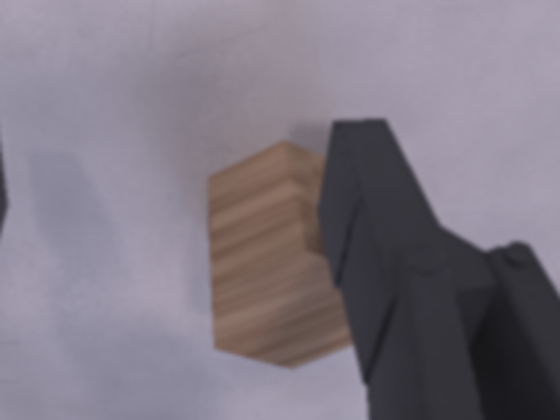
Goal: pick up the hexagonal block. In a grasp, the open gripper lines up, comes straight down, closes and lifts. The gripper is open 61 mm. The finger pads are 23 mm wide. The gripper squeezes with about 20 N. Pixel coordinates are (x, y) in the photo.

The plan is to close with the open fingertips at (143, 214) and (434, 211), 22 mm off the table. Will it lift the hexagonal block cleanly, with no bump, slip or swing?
Yes.
